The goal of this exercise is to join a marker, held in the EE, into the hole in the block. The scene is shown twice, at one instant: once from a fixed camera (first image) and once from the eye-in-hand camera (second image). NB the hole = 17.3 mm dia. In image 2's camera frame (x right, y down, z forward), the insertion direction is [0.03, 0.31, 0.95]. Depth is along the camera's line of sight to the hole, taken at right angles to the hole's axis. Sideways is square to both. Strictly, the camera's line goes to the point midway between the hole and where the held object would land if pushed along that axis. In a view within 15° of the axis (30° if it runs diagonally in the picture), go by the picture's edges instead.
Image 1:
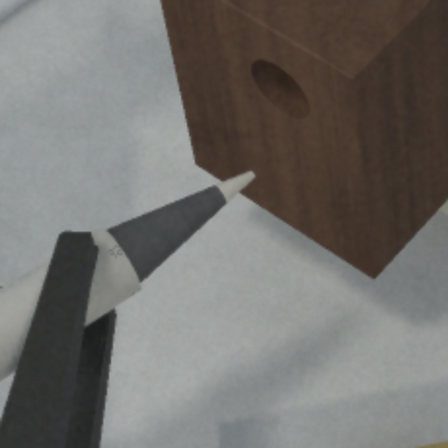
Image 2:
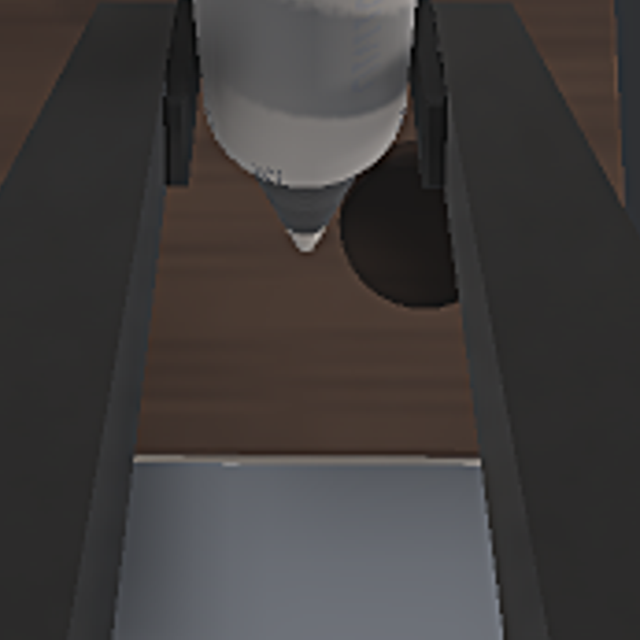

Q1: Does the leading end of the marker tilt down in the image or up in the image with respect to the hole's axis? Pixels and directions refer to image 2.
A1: down
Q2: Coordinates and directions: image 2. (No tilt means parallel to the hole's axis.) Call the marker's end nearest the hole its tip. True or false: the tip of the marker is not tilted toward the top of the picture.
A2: True
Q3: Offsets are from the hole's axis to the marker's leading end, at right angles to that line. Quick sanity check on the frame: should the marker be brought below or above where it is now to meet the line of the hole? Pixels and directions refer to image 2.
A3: Above
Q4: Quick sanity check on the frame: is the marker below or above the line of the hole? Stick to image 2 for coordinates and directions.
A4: Below
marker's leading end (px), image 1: (252, 173)
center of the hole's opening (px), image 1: (280, 89)
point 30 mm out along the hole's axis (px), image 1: (192, 176)
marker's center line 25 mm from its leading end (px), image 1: (160, 232)
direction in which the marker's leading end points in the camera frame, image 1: [0.79, -0.51, 0.32]
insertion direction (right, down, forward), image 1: [0.62, -0.65, 0.44]
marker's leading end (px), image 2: (305, 242)
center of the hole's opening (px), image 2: (422, 223)
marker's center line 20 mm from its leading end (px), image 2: (305, 164)
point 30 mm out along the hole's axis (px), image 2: (442, 188)
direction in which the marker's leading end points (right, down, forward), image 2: [0.03, 0.54, 0.84]
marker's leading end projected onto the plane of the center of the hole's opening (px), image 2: (304, 257)
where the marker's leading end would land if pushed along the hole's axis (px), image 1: (297, 129)
